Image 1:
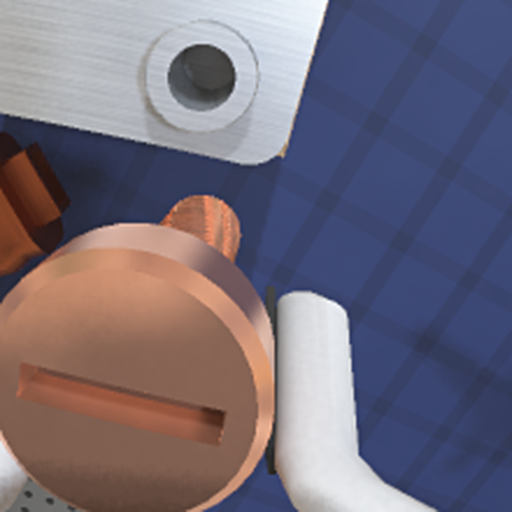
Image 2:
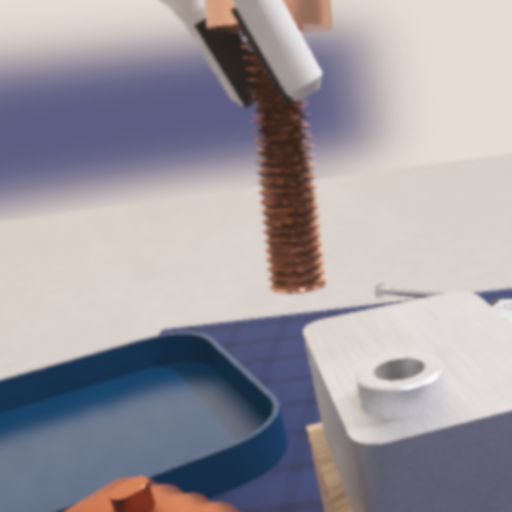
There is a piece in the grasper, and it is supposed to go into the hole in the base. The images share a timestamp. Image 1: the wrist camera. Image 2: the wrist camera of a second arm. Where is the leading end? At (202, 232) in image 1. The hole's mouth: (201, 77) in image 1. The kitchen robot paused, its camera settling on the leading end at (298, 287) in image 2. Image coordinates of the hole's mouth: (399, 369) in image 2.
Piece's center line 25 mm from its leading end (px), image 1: (179, 276)
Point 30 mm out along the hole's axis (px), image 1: (187, 99)
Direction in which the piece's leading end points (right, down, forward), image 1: [-0.10, -0.30, 0.95]
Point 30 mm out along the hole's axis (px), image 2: (380, 246)
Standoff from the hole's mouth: 26.5 mm
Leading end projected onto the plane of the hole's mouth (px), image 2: (321, 400)
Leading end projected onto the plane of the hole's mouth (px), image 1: (210, 187)
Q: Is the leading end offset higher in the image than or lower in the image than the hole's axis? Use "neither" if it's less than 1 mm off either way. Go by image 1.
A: Lower
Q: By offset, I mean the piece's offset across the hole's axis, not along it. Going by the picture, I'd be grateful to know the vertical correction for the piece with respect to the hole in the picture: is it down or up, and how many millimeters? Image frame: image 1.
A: Up, 20.8 mm
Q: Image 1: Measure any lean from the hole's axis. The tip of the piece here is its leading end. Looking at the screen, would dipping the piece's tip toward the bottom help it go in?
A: No
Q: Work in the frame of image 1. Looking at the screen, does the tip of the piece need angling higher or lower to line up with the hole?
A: Higher
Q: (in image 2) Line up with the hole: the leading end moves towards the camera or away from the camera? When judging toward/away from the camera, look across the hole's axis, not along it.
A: Away
